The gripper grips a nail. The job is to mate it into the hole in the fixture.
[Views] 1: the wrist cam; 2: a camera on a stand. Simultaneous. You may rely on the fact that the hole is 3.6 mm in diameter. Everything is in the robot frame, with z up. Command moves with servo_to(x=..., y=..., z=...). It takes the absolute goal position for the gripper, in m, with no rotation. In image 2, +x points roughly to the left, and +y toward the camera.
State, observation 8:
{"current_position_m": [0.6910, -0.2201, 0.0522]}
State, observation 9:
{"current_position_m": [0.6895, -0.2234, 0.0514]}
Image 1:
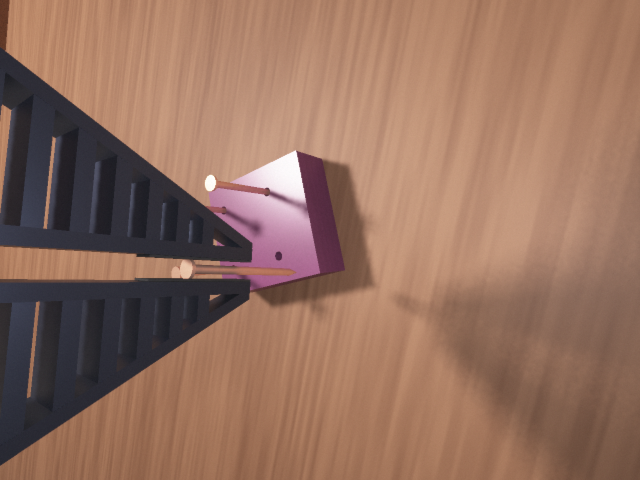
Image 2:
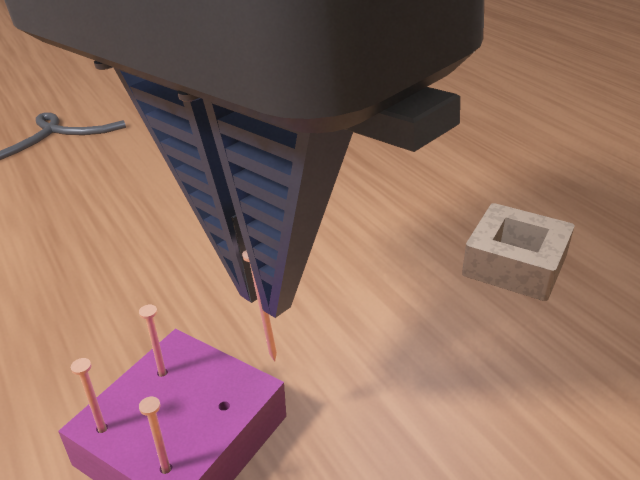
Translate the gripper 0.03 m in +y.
servo_to(x=0.6895, y=-0.1934, z=0.0514)
